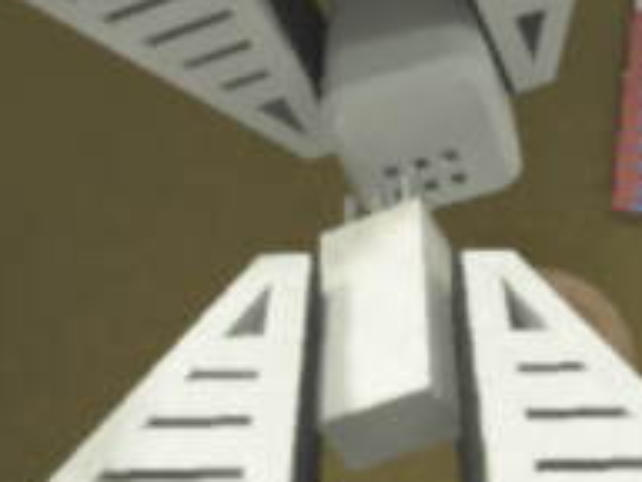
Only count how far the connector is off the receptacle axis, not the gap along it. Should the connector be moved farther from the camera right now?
No
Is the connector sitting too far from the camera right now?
Yes
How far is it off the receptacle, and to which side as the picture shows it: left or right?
5 mm to the left
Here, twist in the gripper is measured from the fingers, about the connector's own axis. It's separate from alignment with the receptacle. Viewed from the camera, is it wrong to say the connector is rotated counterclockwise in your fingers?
No
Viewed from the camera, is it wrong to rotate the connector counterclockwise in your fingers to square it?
Yes
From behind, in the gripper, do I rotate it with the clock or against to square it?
with
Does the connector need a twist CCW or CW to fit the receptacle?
It needs a 7° twist CW.
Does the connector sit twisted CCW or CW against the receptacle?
It sits twisted 7° CCW.
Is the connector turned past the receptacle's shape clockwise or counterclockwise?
counterclockwise
